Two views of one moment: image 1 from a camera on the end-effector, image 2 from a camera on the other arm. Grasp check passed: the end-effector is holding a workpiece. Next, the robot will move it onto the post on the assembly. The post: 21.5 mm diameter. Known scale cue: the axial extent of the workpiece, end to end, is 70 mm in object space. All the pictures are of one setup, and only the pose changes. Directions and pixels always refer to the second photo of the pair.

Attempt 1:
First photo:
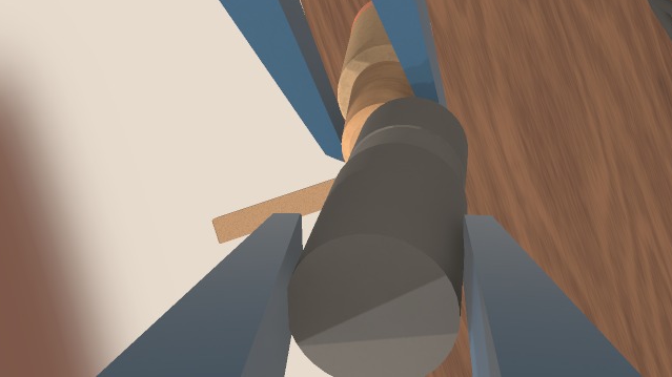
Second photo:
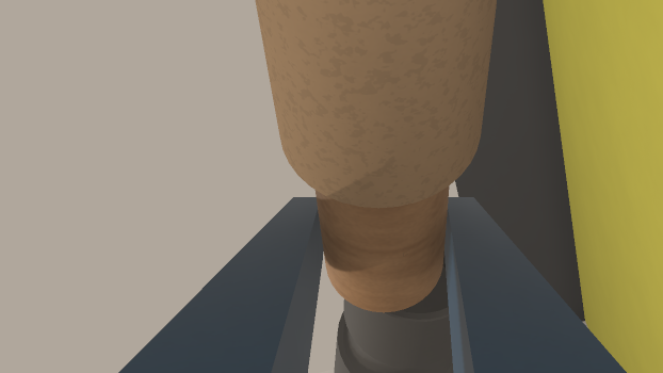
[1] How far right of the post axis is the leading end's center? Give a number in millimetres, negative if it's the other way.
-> 5.9

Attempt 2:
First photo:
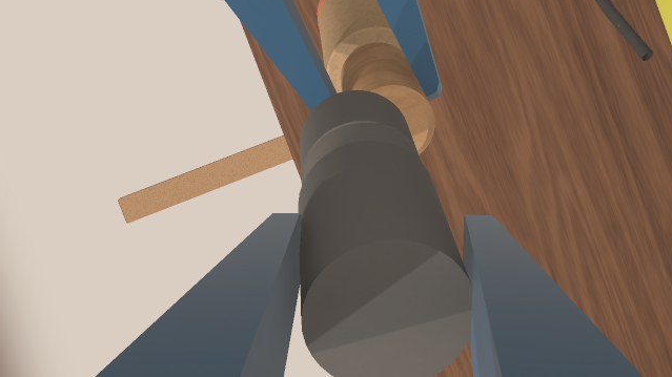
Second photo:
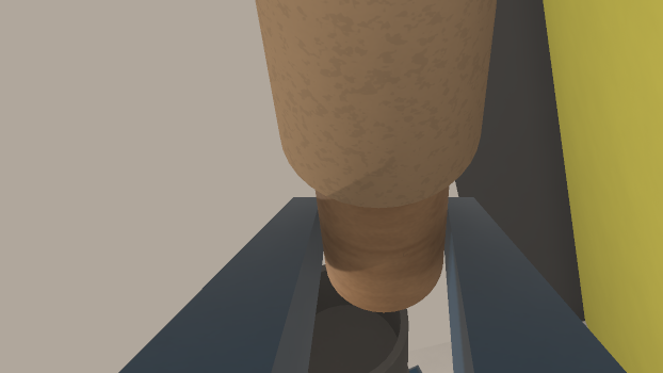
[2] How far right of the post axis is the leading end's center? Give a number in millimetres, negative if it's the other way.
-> -8.9
